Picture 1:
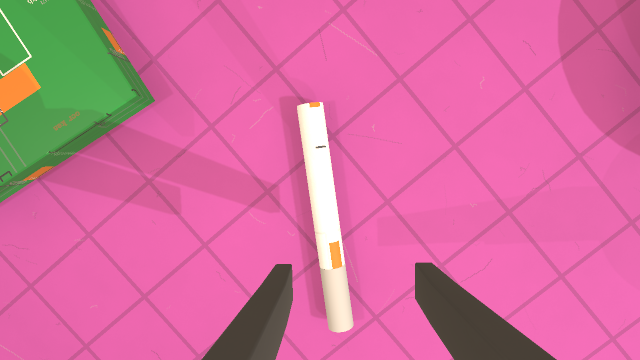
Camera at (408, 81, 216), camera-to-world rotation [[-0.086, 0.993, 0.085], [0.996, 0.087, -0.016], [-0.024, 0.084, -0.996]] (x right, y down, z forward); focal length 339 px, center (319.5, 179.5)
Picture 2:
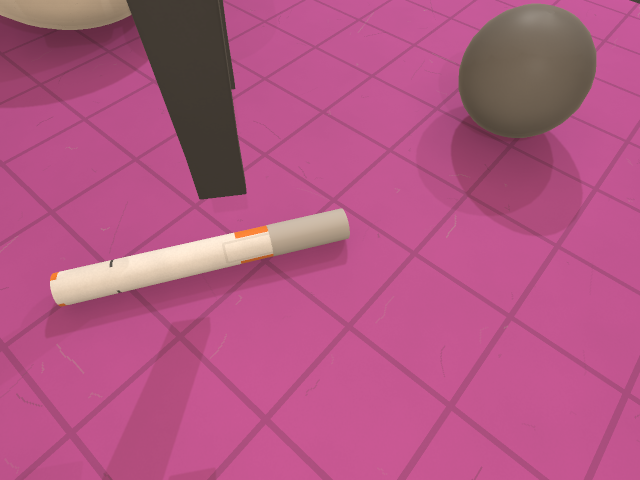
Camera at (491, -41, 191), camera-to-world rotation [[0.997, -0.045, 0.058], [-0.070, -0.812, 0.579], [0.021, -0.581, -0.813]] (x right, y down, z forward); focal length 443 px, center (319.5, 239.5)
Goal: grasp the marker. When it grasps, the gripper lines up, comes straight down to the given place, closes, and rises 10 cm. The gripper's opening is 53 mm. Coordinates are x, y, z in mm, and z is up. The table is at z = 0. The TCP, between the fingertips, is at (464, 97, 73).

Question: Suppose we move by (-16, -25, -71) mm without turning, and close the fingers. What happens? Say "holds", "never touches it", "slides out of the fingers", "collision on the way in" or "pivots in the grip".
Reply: holds
